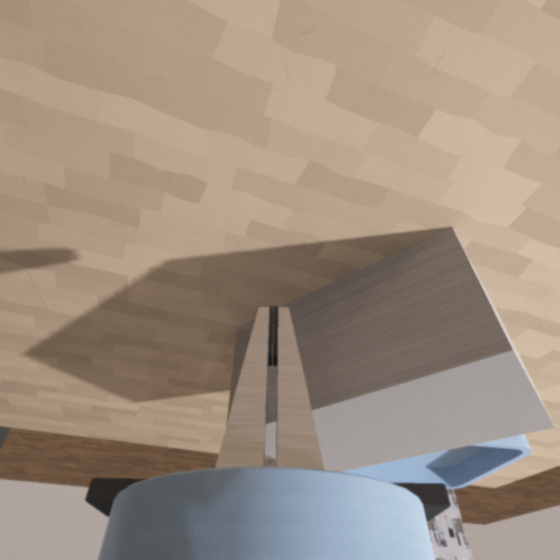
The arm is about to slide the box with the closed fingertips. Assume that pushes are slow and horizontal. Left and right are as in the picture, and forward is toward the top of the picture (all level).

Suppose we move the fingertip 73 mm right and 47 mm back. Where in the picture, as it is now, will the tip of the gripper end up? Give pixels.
(418, 369)

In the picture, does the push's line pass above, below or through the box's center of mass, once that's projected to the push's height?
Above it

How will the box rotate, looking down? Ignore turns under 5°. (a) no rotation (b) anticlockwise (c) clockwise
c
